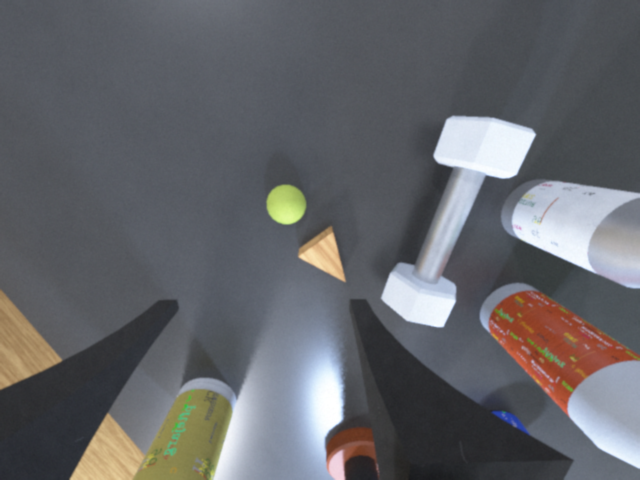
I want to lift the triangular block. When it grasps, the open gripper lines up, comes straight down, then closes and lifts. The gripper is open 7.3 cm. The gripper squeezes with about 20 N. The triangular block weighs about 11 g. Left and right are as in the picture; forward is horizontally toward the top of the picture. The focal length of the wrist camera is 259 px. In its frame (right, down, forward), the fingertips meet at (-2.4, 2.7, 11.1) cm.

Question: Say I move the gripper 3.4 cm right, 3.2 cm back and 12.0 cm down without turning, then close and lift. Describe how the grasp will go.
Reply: A finger catches its edge, and pushes it aside.

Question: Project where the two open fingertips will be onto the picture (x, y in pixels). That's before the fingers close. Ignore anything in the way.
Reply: (286, 257) and (367, 257)
